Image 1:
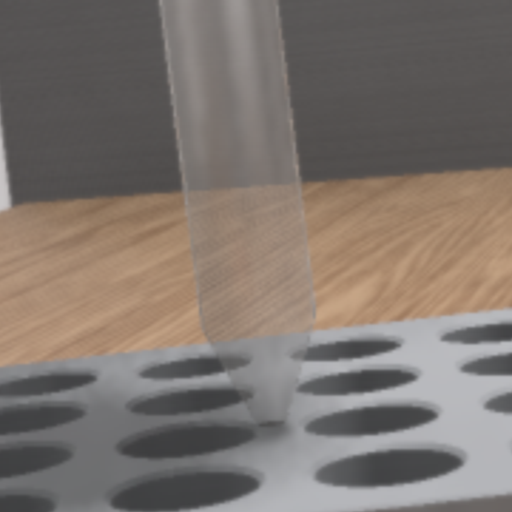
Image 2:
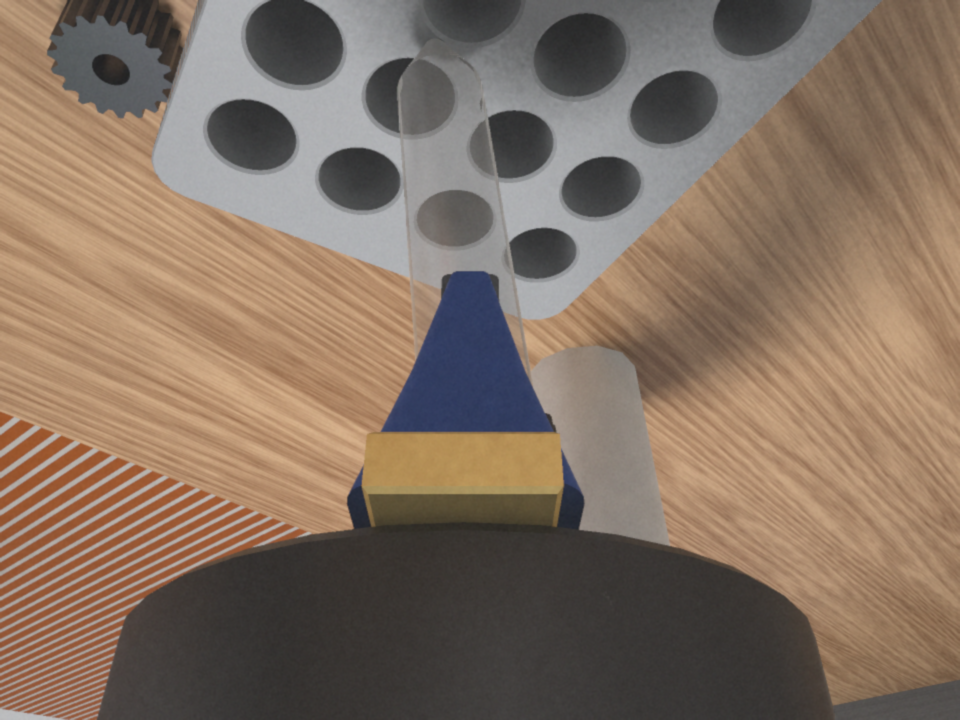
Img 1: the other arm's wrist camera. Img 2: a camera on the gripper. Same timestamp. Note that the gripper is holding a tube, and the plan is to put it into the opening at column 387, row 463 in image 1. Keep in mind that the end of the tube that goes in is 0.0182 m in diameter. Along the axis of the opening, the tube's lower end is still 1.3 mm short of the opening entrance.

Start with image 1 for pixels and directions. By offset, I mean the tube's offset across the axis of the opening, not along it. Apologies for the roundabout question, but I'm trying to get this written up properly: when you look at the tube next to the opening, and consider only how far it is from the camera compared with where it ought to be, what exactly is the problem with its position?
It's too far from the camera
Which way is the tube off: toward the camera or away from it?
Away from the camera, 26.6 mm.
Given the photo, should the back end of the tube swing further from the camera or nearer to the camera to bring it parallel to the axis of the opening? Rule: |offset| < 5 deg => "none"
none
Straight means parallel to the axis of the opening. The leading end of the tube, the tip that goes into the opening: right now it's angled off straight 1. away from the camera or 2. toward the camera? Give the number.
2
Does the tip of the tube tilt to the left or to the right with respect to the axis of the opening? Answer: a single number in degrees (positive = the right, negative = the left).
1.0
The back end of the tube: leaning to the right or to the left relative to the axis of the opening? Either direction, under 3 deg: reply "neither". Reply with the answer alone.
neither
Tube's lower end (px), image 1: (271, 423)
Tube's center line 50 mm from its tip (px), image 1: (232, 108)
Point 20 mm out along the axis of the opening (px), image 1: (373, 326)
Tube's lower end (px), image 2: (434, 47)
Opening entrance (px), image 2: (294, 45)
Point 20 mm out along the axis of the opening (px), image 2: (285, 99)
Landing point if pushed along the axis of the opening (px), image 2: (434, 44)
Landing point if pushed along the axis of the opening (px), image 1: (272, 431)
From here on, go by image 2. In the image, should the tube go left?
Yes
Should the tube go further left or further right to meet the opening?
left
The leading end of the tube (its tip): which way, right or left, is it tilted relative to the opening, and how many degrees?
Left, 3.2°
